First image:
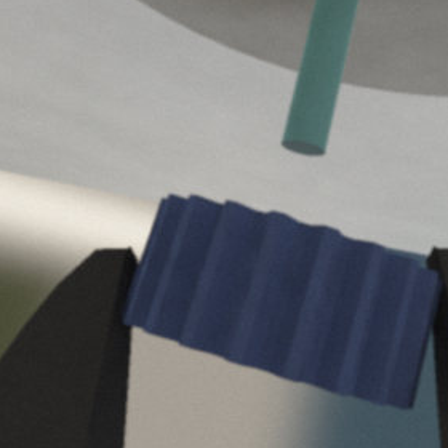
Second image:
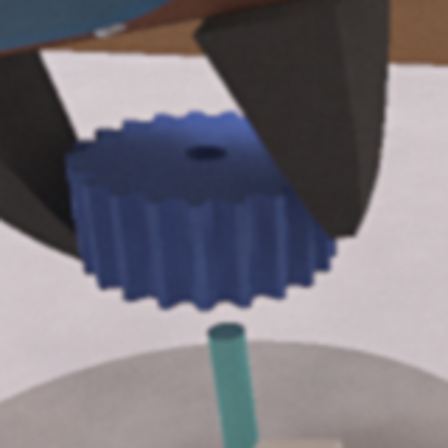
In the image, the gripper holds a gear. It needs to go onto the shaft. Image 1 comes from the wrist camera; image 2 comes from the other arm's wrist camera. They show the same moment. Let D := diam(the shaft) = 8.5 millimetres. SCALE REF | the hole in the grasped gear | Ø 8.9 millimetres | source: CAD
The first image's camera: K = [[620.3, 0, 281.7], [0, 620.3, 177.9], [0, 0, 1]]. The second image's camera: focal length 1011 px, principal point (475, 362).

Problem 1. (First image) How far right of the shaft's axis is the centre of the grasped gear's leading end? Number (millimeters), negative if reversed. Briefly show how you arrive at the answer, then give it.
Leading end at (299, 243), shaft at (303, 148)
Gap along the axis ≈ 17.0 mm
Pushed straight on, it lands at (318, 157)
Its miss has a component of 16.7 px right
Scale that way ≈ 5.26 px/mm
Offset = 16.7 / 5.26 = 3.2 mm
Answer: +3.2

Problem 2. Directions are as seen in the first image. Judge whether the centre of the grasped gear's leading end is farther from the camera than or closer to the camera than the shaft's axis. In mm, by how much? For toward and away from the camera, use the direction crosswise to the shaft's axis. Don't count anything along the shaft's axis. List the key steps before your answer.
The first image: leading end at (299, 243), shaft at (303, 148)
The second image: leading end at (212, 251), shaft at (226, 331)
Let g be the gap along the axis, d the offset away from the first image's camera, and s the offset to the right in the first image
s ≈ 3.2 mm
In the first image it looks 17.5 mm out along the axis: 0.96 g + 0.29 d = 17.5
In the second image it looks -0.5 mm across the axis (right is positive): 0.54 d - 0.84 s = -0.5
Solving: g = 17.0 mm, d = 4.1 mm
Answer: farther, 4.1 mm
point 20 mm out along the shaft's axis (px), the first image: (279, 252)
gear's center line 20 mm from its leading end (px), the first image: (268, 349)
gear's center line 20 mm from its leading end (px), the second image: (206, 163)
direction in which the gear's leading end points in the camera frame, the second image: [-0.07, 0.84, 0.53]
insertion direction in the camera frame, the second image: [-0.01, 0.85, 0.52]
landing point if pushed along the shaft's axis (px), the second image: (222, 320)

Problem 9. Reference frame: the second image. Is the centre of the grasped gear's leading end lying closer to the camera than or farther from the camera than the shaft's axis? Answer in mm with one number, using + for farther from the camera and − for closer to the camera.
+5.1

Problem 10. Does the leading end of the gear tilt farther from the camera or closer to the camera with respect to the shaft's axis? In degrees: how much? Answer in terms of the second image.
farther, 2 deg
